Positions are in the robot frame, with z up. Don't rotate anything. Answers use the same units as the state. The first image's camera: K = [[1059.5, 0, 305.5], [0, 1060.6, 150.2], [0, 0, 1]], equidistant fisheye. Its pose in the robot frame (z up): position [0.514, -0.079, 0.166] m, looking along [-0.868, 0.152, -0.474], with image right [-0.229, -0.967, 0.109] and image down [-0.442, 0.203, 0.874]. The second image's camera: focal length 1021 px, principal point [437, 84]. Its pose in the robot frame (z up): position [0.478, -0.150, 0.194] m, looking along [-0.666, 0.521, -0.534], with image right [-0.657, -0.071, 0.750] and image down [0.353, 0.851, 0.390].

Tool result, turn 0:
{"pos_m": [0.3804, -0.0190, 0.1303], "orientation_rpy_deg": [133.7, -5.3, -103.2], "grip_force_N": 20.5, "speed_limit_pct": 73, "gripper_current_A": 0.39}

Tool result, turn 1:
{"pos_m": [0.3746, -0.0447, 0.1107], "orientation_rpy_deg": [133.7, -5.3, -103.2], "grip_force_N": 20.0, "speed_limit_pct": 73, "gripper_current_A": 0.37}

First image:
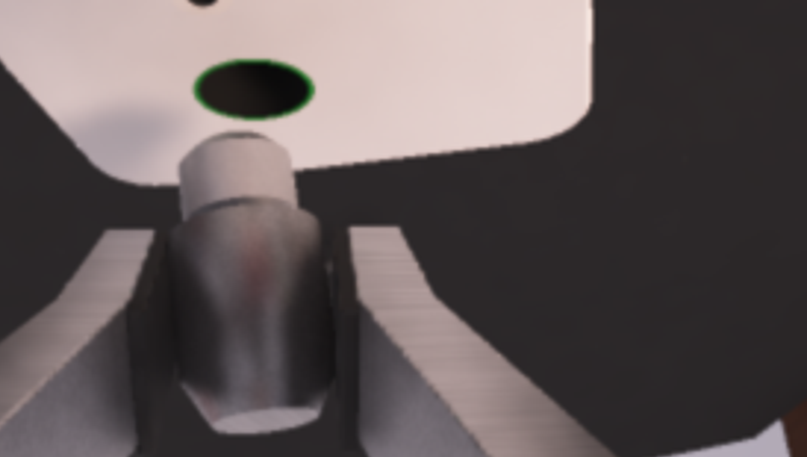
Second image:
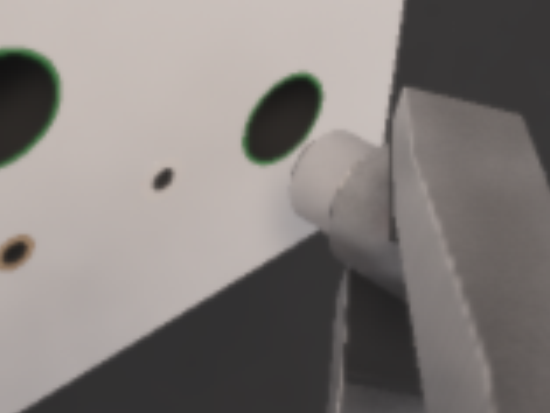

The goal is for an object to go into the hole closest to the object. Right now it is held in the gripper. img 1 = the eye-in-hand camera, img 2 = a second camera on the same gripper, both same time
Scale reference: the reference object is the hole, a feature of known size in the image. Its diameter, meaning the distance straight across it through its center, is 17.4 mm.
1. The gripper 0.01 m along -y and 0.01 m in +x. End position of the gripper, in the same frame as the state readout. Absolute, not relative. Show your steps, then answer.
Now at [0.3746, -0.0447, 0.1107]
Move by [0.0100, -0.0100, 0.0000]
x: 0.3746 + 0.0100 = 0.3846
y: -0.0447 - 0.0100 = -0.0547
z: 0.1107 + 0.0000 = 0.1107
Answer: [0.3846, -0.0547, 0.1107]
